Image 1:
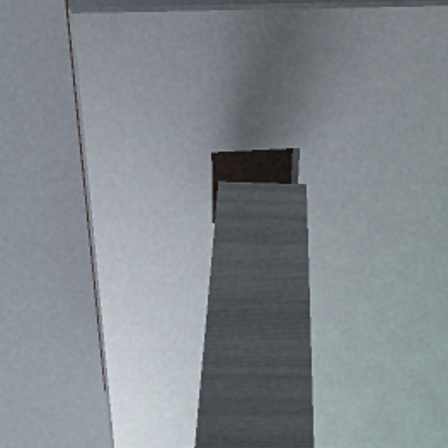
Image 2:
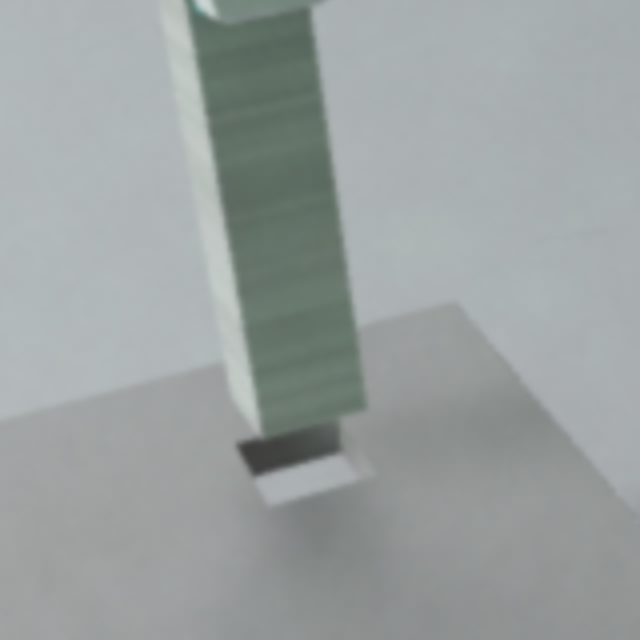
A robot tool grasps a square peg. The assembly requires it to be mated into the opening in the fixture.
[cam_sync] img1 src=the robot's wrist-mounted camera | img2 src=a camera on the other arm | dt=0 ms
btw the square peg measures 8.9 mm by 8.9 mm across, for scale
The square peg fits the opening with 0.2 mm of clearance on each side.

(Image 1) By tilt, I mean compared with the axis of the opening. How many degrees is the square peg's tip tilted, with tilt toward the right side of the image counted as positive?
9°
